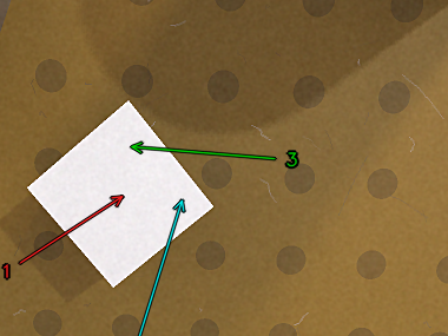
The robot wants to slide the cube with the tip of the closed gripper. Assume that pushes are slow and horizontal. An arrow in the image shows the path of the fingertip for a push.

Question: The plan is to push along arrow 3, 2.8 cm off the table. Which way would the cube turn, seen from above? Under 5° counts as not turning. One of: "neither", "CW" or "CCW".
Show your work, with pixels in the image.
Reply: The push goes from [274, 158] to [132, 146].
In the image, it goes mostly left.
The center of mass is at [126, 193]. Projected to the push's height, it's at [122, 196].
The push's line passes above the center of mass.
Pushing left, above the center of mass, turns it counterclockwise.
Answer: CCW
